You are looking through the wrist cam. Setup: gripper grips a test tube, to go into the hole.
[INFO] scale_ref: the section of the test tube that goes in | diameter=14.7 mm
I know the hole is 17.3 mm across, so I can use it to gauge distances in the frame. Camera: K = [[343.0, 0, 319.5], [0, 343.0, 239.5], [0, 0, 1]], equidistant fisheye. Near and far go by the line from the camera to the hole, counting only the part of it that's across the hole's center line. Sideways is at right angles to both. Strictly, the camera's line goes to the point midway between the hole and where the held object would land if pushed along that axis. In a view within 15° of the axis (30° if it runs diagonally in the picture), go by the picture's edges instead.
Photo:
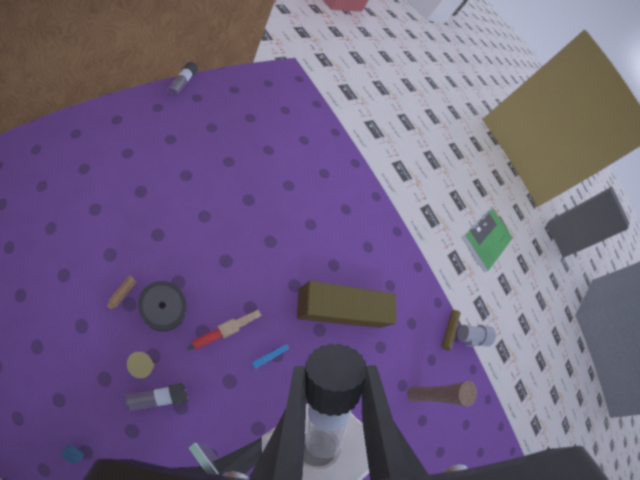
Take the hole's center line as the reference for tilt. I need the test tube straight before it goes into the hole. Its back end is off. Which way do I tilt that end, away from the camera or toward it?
Toward the camera.
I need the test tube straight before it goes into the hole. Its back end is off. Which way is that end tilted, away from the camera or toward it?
Away from the camera.
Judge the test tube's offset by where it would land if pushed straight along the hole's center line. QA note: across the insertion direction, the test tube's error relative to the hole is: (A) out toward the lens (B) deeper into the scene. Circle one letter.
B
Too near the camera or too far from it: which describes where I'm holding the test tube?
Too far from it.
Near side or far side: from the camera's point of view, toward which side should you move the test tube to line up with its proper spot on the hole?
Near side
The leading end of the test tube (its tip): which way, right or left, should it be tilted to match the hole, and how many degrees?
Left, 8°
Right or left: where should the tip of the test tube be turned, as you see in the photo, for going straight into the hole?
left
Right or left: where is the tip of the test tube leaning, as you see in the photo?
right
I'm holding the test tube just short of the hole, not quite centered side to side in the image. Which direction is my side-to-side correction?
Leftward.
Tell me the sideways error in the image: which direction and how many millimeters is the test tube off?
Right, 2 mm
